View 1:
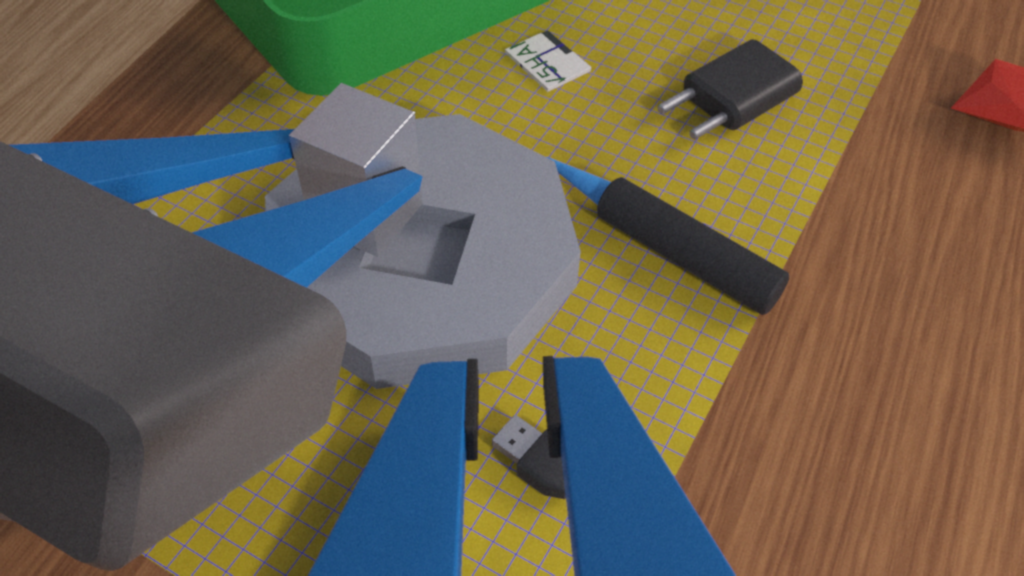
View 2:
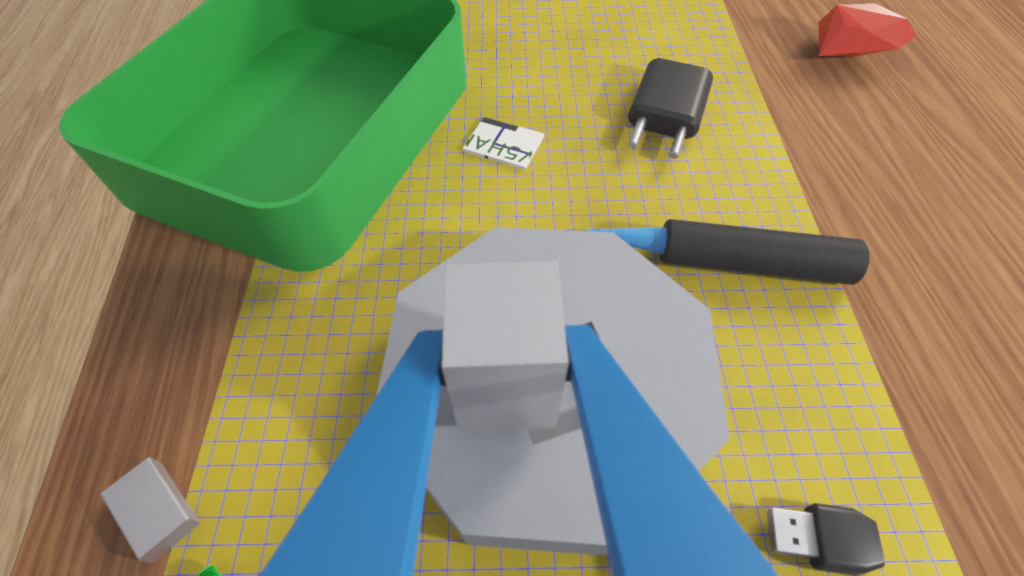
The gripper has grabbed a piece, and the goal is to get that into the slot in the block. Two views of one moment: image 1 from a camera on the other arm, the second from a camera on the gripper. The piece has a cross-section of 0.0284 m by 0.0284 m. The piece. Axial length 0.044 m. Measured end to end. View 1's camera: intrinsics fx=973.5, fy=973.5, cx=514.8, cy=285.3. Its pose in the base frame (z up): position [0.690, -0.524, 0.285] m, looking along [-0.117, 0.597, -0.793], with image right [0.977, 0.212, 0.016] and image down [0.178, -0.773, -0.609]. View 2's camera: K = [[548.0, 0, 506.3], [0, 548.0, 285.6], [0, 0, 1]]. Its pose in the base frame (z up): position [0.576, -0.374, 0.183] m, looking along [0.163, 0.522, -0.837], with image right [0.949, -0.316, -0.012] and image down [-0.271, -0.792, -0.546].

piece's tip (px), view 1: [366, 215]
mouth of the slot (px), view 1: [418, 240]
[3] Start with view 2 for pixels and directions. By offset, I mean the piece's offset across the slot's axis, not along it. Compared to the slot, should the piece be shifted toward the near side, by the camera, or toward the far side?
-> Toward the far side, 6.2 mm.
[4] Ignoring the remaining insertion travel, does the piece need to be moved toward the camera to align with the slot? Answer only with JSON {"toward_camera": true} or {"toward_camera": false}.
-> {"toward_camera": false}
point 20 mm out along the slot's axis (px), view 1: [414, 202]
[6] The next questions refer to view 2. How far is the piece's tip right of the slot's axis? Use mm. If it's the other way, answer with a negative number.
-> -18.0
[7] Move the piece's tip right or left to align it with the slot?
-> right
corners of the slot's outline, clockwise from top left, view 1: [386, 198], [475, 213], [452, 285], [358, 267]
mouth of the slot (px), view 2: [564, 378]
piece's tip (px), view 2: [505, 383]
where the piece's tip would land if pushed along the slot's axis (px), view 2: [506, 392]
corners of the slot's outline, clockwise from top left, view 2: [498, 349], [591, 321], [634, 410], [532, 445]
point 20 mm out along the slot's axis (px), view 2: [569, 351]
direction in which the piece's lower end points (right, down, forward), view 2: [0.01, 0.55, 0.84]
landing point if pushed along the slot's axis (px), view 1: [368, 227]
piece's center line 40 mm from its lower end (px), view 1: [353, 131]
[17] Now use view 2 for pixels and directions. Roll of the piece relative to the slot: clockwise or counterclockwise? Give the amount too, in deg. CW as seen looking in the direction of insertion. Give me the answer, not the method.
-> clockwise, 16°
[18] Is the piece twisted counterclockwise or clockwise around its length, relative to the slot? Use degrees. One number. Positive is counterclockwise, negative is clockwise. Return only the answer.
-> -16
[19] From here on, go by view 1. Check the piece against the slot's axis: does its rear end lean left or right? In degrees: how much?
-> 0°
